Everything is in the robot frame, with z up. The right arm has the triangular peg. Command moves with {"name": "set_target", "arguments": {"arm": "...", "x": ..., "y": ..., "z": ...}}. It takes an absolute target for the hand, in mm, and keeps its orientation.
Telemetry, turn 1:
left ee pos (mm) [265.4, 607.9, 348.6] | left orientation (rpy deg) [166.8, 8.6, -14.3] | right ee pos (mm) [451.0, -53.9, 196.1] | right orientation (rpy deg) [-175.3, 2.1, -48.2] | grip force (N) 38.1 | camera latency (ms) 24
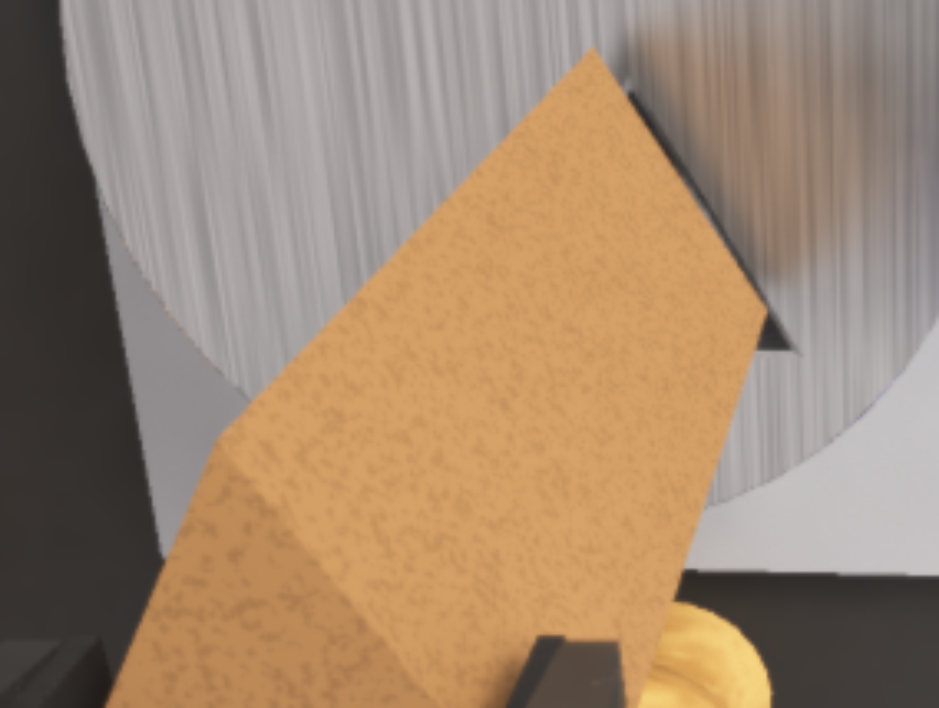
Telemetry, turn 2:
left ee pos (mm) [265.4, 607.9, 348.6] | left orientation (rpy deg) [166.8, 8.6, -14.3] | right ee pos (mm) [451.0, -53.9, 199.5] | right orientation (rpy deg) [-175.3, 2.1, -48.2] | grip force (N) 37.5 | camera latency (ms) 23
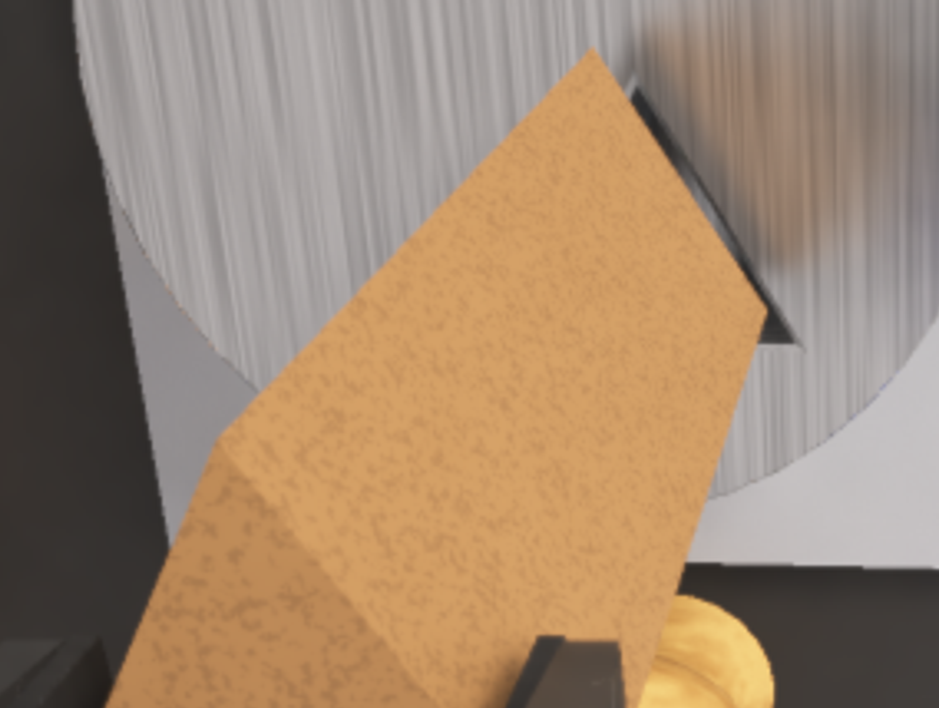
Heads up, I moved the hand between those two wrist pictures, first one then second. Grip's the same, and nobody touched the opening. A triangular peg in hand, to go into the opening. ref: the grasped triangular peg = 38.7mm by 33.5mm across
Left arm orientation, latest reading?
[166.8, 8.6, -14.3]
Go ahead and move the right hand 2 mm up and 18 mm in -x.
{"name": "set_target", "arguments": {"arm": "right", "x": 433.0, "y": -53.9, "z": 201.5}}
